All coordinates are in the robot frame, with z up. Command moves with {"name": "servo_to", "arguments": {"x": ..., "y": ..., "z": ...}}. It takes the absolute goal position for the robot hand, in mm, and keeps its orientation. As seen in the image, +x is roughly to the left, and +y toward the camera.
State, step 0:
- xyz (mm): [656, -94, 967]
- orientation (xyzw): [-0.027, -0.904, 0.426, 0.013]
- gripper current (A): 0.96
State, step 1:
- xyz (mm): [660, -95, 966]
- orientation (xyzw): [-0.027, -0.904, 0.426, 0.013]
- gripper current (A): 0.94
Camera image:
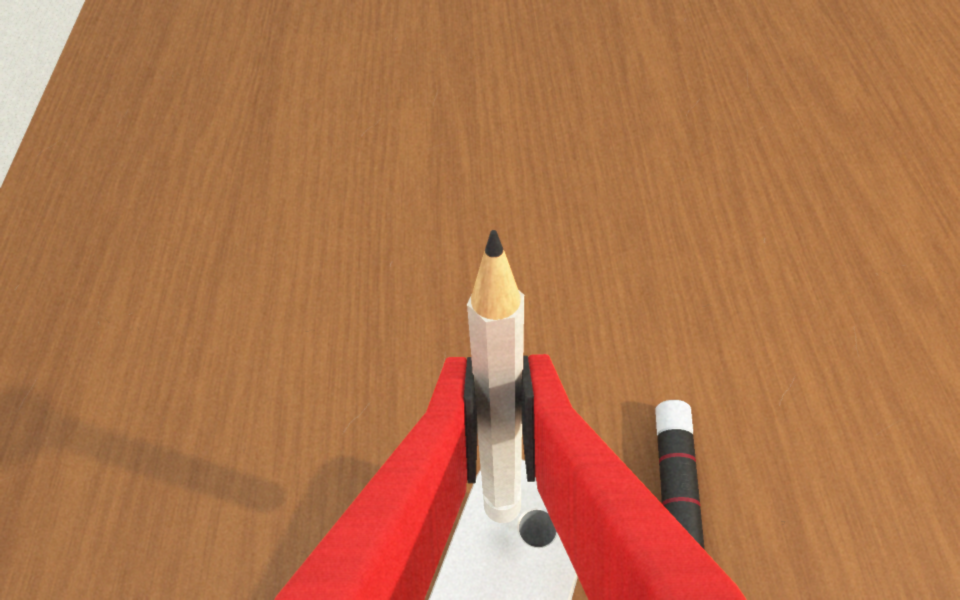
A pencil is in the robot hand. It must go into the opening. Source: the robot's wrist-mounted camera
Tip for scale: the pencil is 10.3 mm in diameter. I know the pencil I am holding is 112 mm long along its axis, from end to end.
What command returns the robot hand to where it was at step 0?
{"name": "servo_to", "arguments": {"x": 656, "y": -94, "z": 967}}

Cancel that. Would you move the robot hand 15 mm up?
{"name": "servo_to", "arguments": {"x": 660, "y": -95, "z": 981}}

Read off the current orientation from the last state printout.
[-0.027, -0.904, 0.426, 0.013]
